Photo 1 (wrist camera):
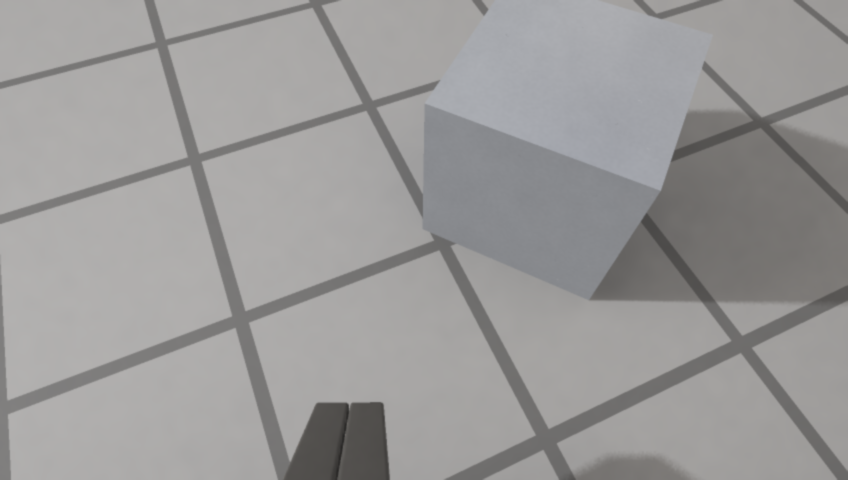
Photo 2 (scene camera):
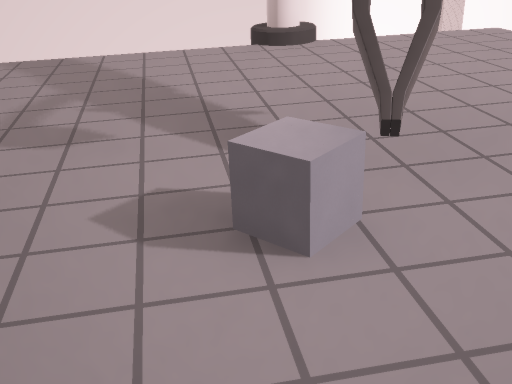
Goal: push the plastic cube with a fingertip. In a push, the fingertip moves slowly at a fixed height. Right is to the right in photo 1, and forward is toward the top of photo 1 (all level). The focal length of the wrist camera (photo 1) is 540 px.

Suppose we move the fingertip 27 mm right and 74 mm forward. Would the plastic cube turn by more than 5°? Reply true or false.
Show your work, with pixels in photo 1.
The push goes from (351, 445) to (495, 98).
In photo 1, it goes mostly up.
The center of mass is at (551, 142). Projected to the push's height, it's at (557, 125).
The push's line passes left of the center of mass.
Pushing up, left of the center of mass, turns it clockwise.
Answer: true

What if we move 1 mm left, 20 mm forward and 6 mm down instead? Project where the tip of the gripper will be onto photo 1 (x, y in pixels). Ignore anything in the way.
(355, 337)
